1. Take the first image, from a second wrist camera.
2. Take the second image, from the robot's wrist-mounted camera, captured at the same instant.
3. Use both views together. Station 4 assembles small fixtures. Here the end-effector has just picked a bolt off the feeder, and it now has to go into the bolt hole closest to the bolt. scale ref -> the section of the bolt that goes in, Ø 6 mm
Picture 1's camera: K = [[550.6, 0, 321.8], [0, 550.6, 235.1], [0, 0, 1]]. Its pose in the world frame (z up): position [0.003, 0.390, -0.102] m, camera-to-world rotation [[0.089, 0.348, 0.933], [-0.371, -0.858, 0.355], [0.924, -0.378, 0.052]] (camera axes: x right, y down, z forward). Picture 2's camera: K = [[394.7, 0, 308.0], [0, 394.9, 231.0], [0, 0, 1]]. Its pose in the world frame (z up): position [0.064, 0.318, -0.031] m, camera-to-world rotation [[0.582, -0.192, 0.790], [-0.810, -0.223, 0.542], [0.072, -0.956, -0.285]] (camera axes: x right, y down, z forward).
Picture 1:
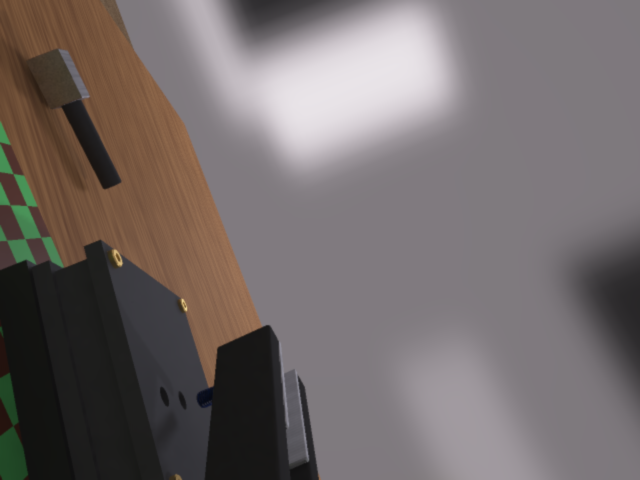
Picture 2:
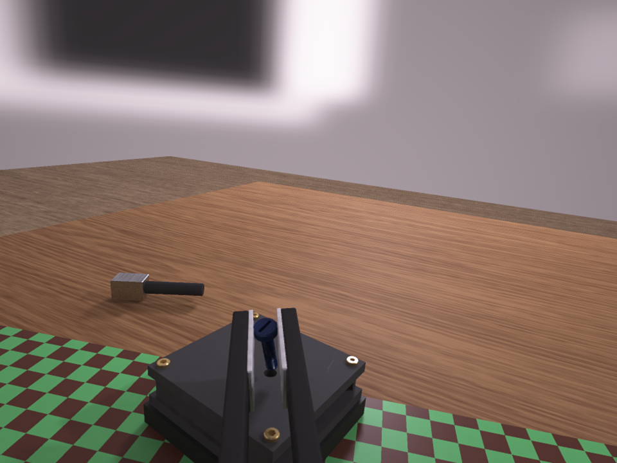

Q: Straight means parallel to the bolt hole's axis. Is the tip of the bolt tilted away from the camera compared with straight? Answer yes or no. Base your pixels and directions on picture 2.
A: yes
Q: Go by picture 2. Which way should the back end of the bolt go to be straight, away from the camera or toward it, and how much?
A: Away from the camera, 18 degrees.
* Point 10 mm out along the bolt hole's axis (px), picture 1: [209, 389]
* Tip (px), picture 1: [201, 399]
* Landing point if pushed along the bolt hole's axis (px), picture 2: [271, 378]
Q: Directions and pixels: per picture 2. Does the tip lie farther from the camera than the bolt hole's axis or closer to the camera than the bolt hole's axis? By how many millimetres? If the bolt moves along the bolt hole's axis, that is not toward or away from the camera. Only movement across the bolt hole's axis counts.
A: 4 mm closer
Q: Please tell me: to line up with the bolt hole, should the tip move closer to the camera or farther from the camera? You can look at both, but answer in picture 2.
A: Farther
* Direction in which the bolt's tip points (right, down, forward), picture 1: [-0.87, 0.40, 0.29]
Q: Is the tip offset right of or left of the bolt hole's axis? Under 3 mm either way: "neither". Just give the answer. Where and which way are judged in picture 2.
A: neither
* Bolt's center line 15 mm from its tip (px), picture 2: [268, 346]
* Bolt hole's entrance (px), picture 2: [270, 373]
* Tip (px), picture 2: [271, 365]
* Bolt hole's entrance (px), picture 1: [182, 400]
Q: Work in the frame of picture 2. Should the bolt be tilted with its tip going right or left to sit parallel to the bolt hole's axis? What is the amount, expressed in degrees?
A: 8 deg left
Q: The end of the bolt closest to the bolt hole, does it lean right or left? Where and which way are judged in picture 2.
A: It leans right.
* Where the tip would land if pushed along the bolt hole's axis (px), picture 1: [182, 408]
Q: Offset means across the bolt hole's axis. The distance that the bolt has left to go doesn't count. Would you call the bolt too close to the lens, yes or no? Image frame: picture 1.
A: Yes
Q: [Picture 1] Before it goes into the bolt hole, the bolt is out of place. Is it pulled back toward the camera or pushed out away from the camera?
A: Pulled back
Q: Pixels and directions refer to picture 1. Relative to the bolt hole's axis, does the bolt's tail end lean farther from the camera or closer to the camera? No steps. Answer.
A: Closer
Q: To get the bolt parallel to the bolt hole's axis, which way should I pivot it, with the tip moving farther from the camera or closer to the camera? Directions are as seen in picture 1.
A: Closer
